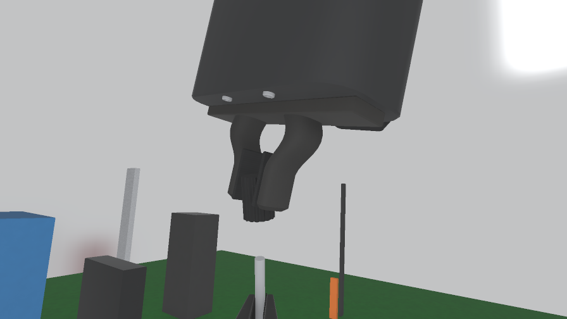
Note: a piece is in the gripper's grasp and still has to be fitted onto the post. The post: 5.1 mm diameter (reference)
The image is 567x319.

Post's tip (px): [259, 258]
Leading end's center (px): [259, 217]
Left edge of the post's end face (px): [254, 258]
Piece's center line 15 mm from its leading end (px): [257, 187]
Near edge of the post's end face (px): [259, 260]
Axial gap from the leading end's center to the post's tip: 0.0215 m
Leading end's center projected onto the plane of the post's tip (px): [259, 258]

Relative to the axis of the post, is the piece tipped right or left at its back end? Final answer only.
Left

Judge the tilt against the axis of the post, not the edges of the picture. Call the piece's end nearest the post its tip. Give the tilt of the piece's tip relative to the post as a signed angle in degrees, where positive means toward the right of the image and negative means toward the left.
+2.4°

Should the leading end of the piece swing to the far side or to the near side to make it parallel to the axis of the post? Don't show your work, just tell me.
Far side

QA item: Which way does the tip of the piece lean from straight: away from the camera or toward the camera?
The tip leans 3.3° toward the camera.
